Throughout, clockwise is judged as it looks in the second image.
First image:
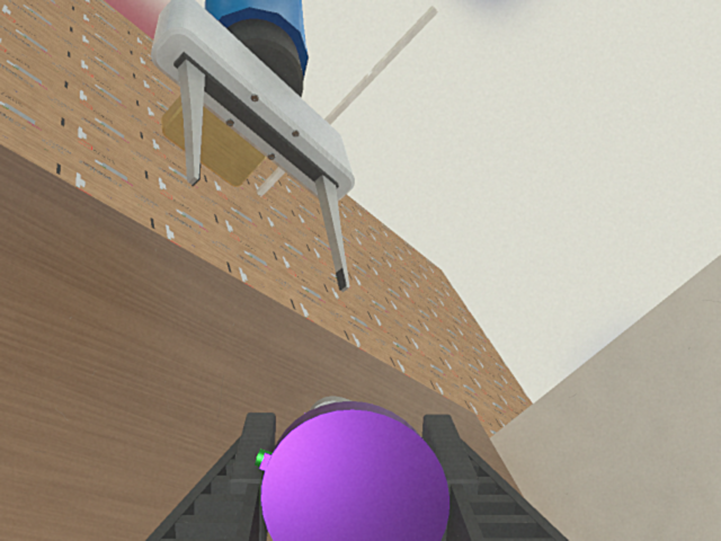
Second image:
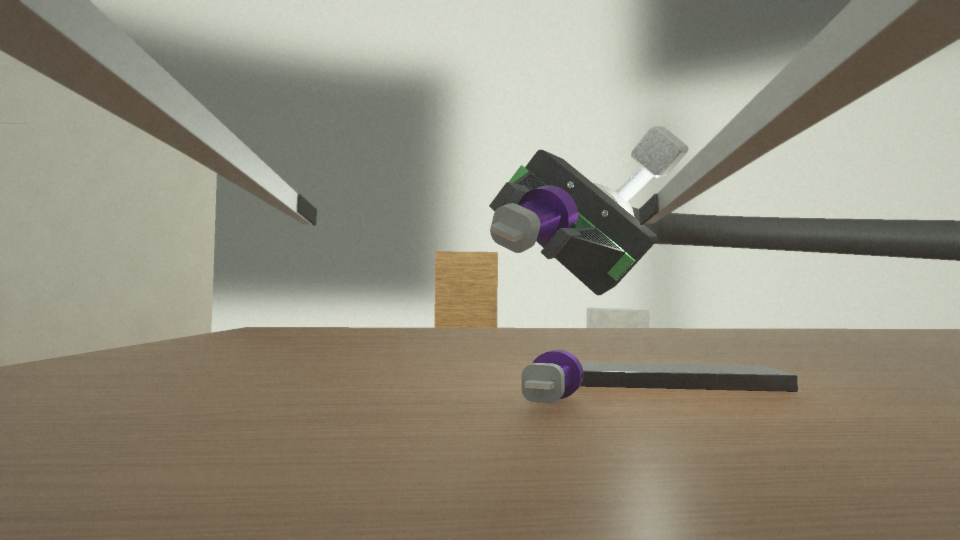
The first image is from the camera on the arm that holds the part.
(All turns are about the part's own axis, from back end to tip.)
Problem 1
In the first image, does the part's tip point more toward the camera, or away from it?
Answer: Away

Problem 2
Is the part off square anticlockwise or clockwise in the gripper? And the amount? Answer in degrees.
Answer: 17.9° anticlockwise

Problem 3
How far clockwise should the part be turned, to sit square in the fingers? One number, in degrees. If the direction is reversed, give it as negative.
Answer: 17.9
